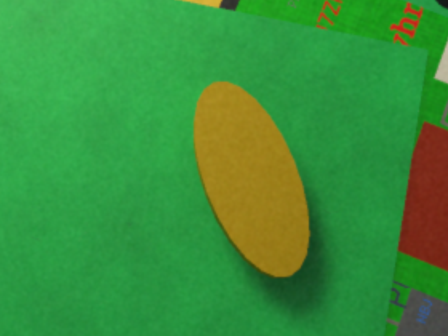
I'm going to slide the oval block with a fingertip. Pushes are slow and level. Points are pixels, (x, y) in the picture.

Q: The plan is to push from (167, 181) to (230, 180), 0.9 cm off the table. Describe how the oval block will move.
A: It slides along with almost no turn.
